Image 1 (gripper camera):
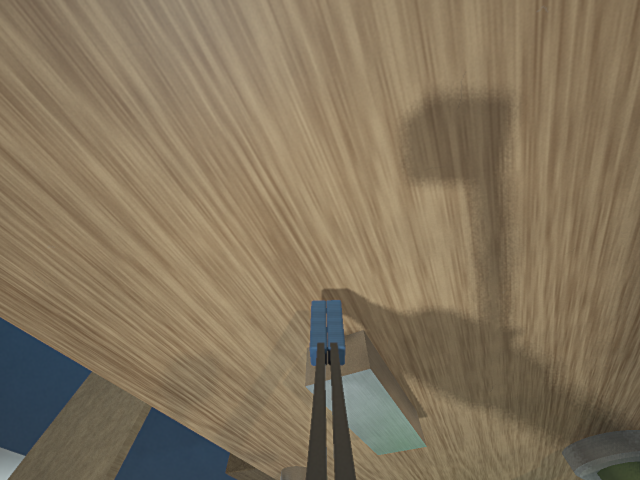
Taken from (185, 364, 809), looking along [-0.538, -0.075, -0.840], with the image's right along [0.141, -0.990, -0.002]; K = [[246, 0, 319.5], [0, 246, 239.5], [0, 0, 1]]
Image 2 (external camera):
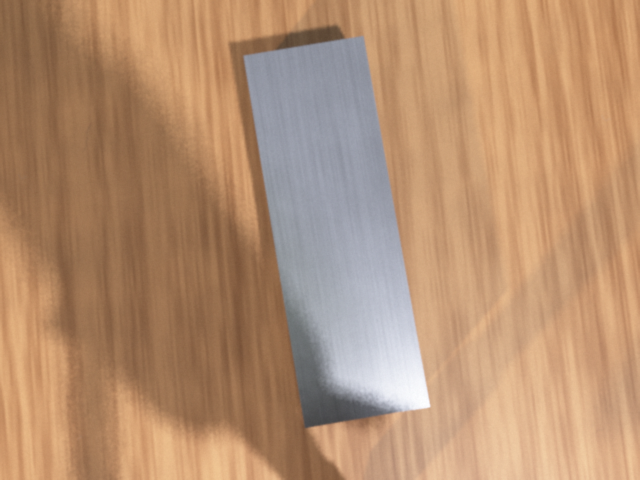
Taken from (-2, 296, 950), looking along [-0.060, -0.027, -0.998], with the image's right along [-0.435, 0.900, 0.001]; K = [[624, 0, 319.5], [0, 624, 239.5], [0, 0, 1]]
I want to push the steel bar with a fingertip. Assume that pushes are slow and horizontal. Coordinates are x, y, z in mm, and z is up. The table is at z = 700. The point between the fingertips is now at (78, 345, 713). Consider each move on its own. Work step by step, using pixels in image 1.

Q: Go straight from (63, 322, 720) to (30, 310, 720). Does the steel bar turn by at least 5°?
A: Center of mass: (371, 401)
Path: (362, 339) to (368, 371)
Looking along the push, its line passes 2 mm left of the center of mass.
That leaves almost no lever to turn it.
Answer: No

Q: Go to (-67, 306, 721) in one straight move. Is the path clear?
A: Path of the gripper's tip: (326, 308) to (345, 434)
Height above the table: 13 mm to 21 mm
After 37 mm, a finger hits the steel bar at (345, 375).
Answer: No

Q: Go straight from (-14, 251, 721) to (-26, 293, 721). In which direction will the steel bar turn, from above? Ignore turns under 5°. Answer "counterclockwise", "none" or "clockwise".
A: Center of mass: (371, 401)
Path: (429, 411) to (372, 414)
Looking along the push, its line passes 5 mm left of the center of mass.
Pushing on the left turns it clockwise.
Answer: clockwise

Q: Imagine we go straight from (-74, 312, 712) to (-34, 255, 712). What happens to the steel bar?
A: Center of mass: (371, 401)
Path: (336, 425) to (411, 409)
Looking along the push, its line passes 33 mm right of the center of mass.
Pushing on the right turns it counterclockwise.
Answer: It slides, and turns counterclockwise by about 40° (seen from above).

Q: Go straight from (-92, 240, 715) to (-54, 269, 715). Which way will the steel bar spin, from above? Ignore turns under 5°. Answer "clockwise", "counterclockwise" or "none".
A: Center of mass: (371, 401)
Path: (407, 441) to (390, 422)
The line of the push goes through the center of mass.
That leaves almost no lever to turn it.
Answer: none

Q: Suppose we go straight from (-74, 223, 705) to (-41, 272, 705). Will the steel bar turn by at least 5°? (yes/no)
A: Center of mass: (371, 401)
Path: (427, 423) to (388, 403)
Looking along the push, its line passes 4 mm left of the center of mass.
That leaves almost no lever to turn it.
Answer: no
